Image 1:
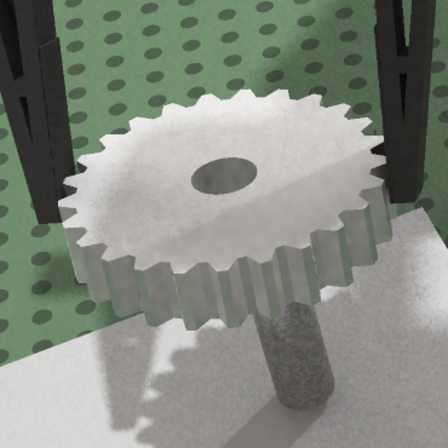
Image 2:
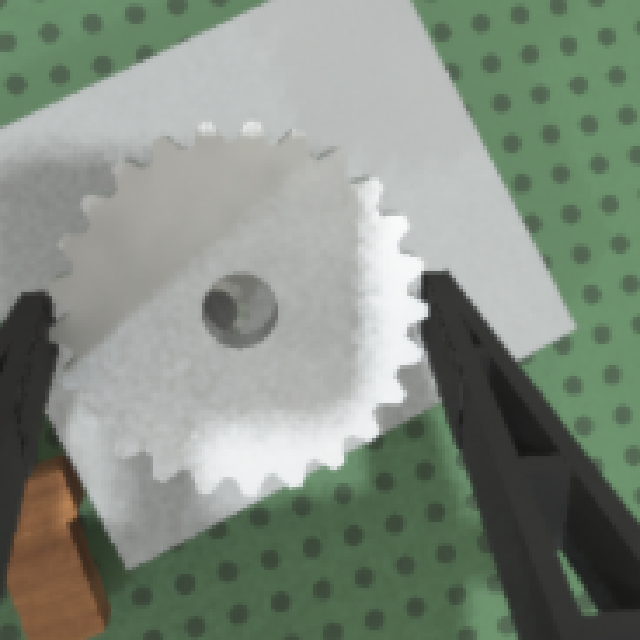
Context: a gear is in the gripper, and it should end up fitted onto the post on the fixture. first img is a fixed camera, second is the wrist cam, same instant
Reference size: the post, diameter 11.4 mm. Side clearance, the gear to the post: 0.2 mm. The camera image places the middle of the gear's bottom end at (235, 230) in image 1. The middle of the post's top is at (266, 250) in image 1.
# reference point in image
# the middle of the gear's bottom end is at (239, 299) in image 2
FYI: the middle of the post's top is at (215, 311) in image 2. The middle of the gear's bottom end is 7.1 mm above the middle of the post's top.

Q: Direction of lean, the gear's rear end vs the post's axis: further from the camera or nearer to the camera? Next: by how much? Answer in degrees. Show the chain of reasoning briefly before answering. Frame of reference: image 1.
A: If it were straight, the gear would be seen about 49° from end-on
It's seen about 56° from end-on
Its rear end leans 56 - 49 = 7° further from the camera, so its leading end points nearer to the camera
Answer: 7° further
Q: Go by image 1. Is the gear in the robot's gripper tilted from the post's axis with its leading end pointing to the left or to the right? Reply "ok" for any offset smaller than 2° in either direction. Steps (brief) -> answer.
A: Leading end at (235, 230)
10 mm back along its center line: (226, 184)
If it were straight, that would be at (223, 189)
The difference has a component of 4.2 px to the right
At about 5.72 px/mm, that's 4.2 / 5.72 = 0.7 mm
Its rear end leans asin(0.7 / 10) = 4° that way, so its leading end points to the left
Answer: Left
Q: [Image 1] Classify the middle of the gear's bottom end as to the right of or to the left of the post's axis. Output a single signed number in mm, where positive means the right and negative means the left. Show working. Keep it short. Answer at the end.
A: Leading end at (235, 230), post at (266, 250)
Gap along the axis ≈ 7.1 mm
Pushed straight on, it lands at (243, 259)
Its miss has a component of 23.8 px to the left
Scale that way ≈ 5.56 px/mm
Offset = 23.8 / 5.56 = 4.3 mm
Answer: -4.3
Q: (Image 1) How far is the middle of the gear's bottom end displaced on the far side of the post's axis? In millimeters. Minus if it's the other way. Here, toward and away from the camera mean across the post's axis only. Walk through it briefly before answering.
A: Leading end at (235, 230), post at (266, 250)
Gap along the axis ≈ 7.1 mm
Pushed straight on, it lands at (243, 259)
Its miss has a component of 2.5 px nearer to the camera
Scale that way ≈ 3.64 px/mm
Offset = 2.5 / 3.64 = 0.7 mm
Answer: -0.7
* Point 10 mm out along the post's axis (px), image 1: (254, 209)
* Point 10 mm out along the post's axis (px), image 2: (216, 312)
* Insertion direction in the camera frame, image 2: [-0.12, 0.06, 0.99]
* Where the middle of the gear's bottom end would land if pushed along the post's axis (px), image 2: (238, 299)
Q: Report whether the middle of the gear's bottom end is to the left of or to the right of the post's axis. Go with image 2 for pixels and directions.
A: Right
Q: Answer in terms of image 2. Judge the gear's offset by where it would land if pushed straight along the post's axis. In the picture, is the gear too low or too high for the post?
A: It's too high in the picture.
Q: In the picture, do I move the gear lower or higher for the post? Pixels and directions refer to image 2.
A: Move it lower in the picture.
